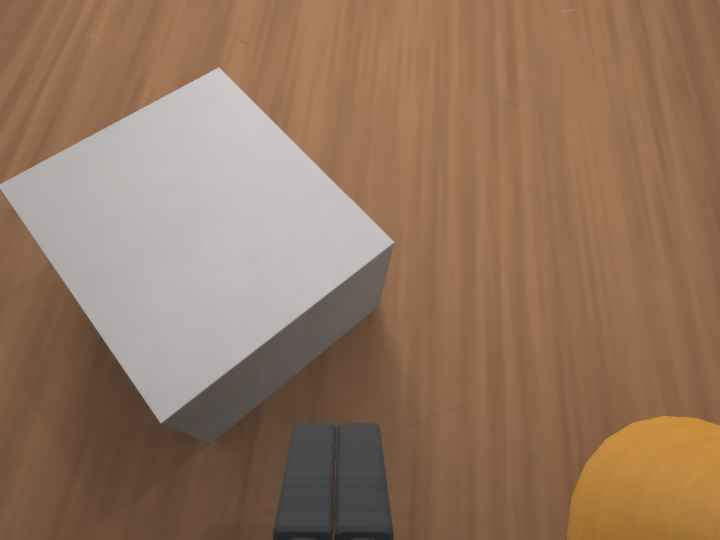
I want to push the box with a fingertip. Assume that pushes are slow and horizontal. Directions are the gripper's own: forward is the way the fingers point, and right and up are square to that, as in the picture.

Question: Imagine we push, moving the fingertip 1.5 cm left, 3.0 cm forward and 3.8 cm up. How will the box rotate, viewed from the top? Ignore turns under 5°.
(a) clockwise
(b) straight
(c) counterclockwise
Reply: c
